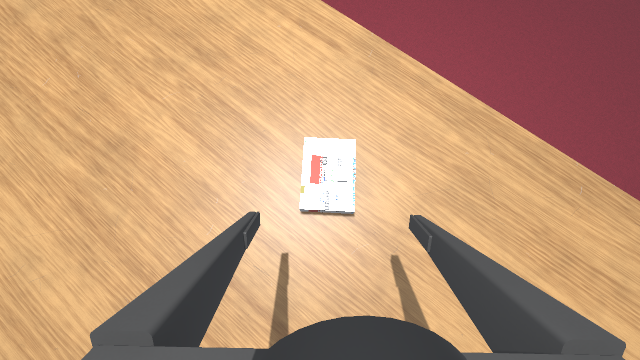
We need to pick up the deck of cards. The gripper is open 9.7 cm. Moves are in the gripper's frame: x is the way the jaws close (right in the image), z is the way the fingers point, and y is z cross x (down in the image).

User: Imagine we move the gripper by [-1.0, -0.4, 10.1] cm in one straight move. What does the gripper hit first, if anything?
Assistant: Nothing

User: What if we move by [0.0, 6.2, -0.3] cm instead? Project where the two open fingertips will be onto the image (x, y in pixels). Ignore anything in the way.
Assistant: [262, 302] and [400, 305]

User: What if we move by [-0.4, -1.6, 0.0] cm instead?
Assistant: [252, 194] and [405, 197]

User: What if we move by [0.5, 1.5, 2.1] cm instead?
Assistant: [274, 226] and [403, 228]
